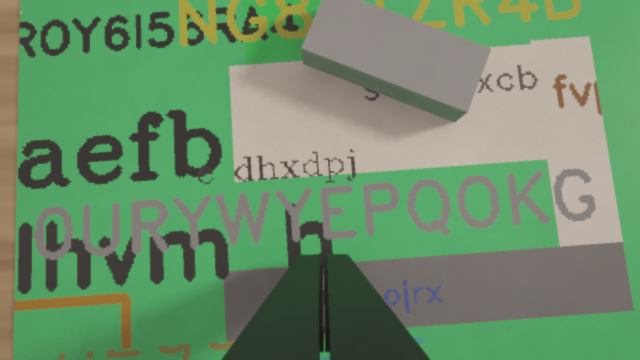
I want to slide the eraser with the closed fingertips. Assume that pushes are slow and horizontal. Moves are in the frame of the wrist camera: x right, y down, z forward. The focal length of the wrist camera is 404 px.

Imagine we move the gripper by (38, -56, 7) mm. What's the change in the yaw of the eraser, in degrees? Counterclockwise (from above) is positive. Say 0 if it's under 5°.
25

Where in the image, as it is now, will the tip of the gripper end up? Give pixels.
(445, 74)

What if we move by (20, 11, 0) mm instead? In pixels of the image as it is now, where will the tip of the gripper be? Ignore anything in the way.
(391, 300)

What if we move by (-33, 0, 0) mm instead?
(208, 260)

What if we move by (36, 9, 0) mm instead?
(446, 293)

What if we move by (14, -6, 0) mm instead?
(370, 241)

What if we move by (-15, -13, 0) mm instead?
(272, 215)
